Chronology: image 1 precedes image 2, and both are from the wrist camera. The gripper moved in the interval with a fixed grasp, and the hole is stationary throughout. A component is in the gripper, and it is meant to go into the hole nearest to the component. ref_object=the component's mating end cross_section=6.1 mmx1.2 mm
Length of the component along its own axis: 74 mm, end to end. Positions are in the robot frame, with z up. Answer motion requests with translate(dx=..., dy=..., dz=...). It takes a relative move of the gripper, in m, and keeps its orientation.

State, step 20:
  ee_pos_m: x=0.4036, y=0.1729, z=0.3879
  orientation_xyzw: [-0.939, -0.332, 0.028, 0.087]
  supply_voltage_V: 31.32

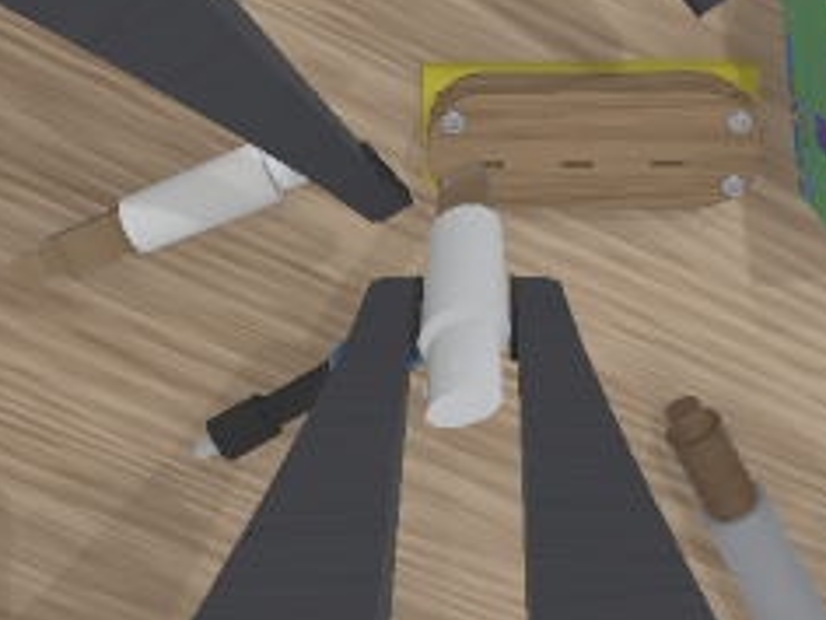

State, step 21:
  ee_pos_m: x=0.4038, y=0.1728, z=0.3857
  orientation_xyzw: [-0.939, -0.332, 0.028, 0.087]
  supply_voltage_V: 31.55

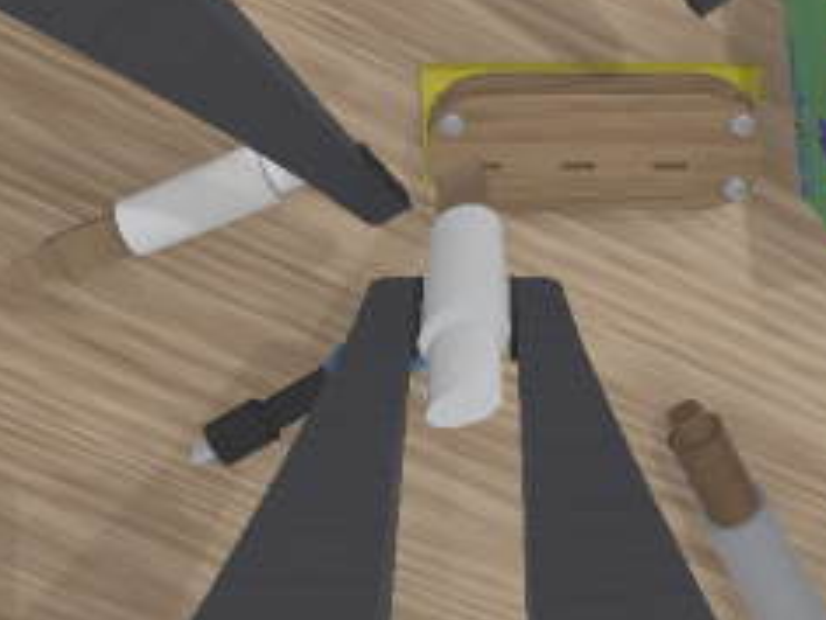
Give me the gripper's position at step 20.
x=0.4036, y=0.1729, z=0.3879
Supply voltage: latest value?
31.55 V
